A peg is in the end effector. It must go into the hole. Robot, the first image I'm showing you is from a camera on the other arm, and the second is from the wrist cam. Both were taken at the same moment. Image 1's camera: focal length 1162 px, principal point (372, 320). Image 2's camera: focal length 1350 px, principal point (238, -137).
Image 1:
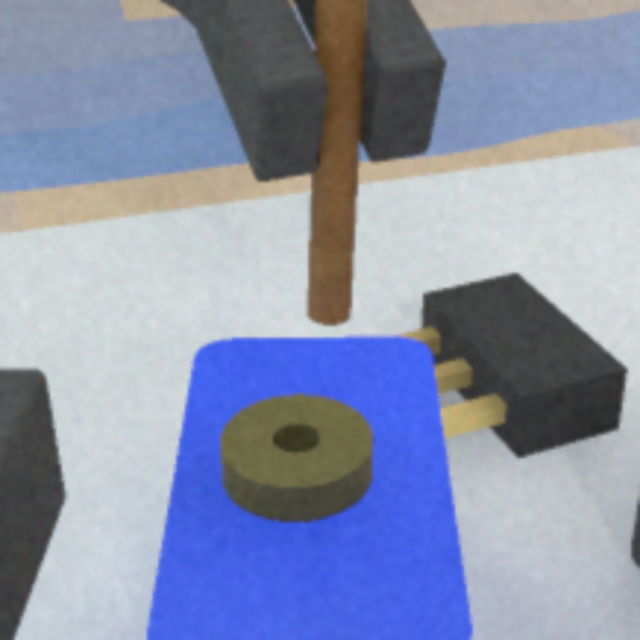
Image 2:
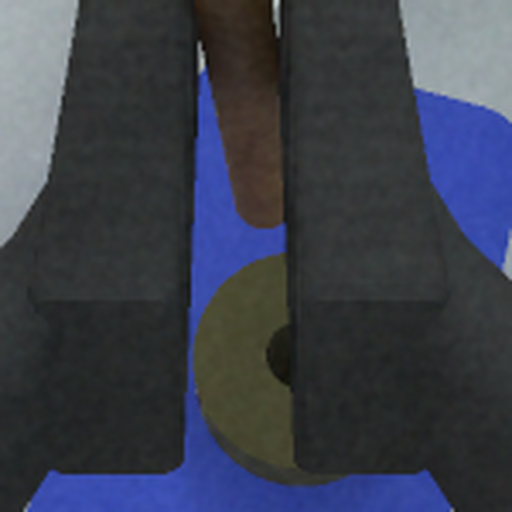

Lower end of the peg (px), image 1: (329, 314)
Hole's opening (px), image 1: (296, 438)
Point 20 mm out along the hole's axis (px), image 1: (292, 293)
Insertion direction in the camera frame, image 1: [-0.01, 0.85, 0.52]
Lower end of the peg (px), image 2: (265, 199)
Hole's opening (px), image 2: (300, 354)
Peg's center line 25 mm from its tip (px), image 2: (237, 29)
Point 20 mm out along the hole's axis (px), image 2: (301, 260)
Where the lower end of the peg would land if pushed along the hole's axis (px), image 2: (269, 297)
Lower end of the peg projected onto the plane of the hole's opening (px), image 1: (330, 458)
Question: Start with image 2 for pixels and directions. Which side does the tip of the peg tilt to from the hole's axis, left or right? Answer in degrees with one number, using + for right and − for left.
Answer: +3
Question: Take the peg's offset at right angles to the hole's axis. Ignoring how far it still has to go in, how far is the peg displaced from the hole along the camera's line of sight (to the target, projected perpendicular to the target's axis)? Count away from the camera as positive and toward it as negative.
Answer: +5.0 mm
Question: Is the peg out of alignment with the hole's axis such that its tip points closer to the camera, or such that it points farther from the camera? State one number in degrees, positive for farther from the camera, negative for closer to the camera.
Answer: +1
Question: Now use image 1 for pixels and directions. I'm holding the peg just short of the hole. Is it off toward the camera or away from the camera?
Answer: It's off toward the camera.
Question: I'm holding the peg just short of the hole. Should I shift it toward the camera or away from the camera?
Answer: I should shift it away from the camera.
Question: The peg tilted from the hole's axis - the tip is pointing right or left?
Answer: Left
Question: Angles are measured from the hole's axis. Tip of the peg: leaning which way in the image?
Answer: Left
